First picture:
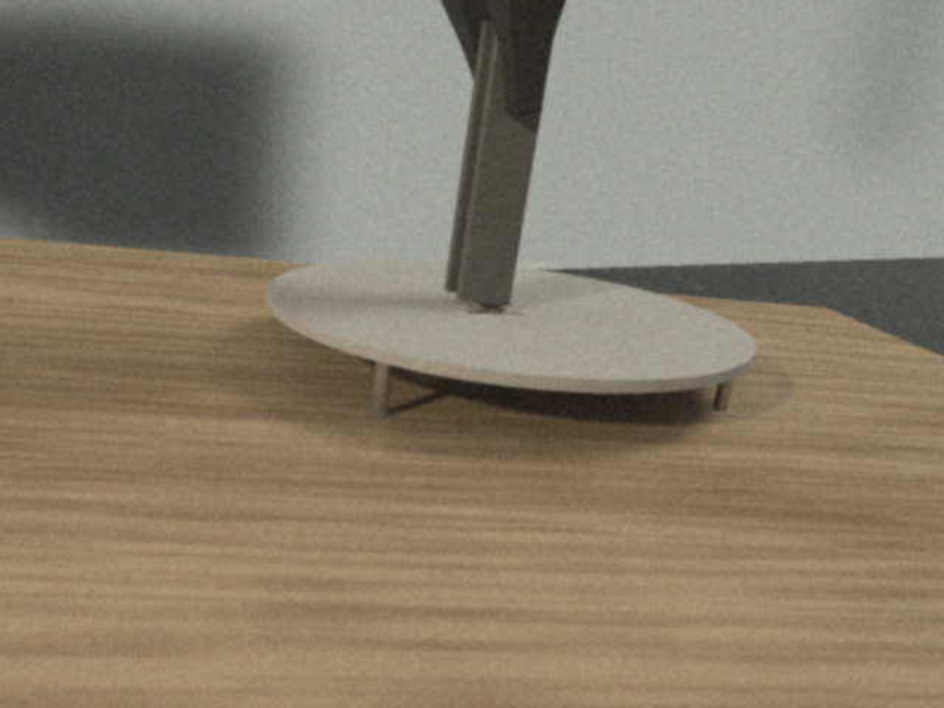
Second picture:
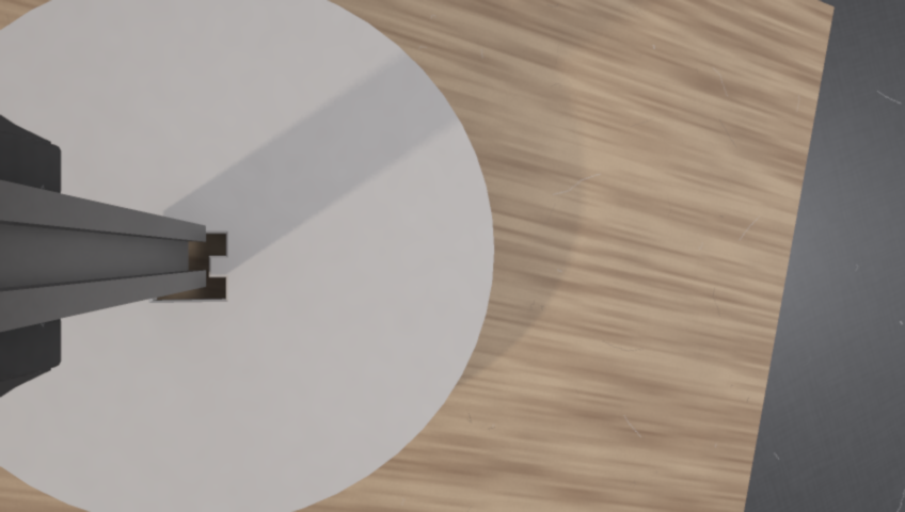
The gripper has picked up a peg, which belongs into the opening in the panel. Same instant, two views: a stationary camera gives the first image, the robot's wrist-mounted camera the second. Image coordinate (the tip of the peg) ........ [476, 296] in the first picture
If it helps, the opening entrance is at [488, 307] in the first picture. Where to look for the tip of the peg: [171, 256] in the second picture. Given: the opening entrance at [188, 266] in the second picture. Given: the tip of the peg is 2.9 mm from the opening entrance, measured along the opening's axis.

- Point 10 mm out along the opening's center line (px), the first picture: [491, 280]
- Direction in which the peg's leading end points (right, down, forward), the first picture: [-0.15, 0.96, 0.26]
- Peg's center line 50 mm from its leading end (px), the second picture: [77, 256]
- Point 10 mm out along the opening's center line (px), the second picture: [175, 267]
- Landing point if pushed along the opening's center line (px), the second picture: [175, 256]
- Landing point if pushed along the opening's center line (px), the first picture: [475, 304]
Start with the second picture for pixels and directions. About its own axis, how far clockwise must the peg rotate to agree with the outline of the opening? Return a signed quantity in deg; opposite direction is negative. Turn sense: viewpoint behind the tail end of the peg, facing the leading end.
0
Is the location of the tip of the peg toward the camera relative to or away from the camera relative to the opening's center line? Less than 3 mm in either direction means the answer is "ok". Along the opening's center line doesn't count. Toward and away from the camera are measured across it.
Away
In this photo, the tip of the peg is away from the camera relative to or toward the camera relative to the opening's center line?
Away
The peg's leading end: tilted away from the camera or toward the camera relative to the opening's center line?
Away
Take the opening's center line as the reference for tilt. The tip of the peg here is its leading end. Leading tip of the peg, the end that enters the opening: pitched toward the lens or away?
Away
